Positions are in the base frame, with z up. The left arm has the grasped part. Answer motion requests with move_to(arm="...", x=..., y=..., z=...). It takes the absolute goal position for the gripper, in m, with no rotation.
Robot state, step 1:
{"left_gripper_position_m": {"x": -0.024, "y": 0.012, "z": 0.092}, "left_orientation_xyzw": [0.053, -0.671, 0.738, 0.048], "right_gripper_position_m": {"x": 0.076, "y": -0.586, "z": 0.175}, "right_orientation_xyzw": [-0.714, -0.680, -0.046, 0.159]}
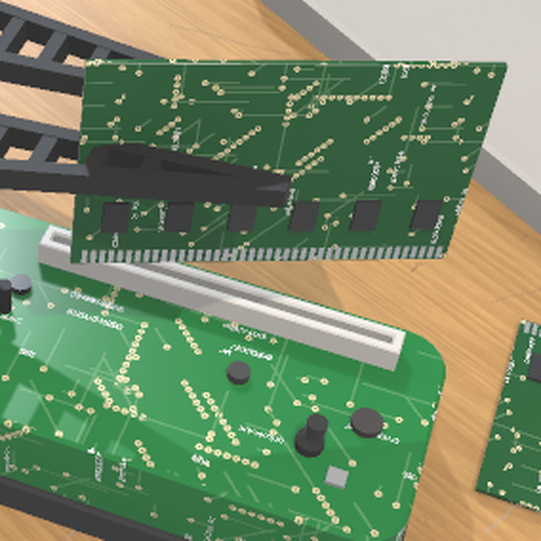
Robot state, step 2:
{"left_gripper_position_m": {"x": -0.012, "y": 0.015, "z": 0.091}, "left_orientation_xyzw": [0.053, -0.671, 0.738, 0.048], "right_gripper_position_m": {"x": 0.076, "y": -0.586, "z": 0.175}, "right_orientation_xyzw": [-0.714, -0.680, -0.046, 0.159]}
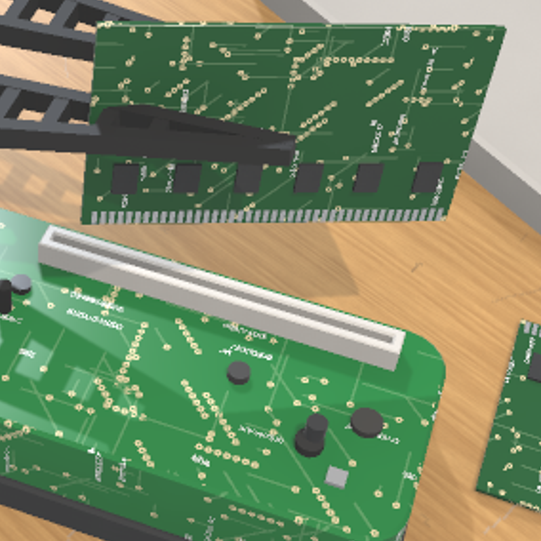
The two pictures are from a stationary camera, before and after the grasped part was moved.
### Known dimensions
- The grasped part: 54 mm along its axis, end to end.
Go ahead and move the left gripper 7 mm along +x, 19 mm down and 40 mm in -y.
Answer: move_to(arm="left", x=-0.005, y=-0.025, z=0.072)
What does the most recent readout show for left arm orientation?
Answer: [0.053, -0.671, 0.738, 0.048]
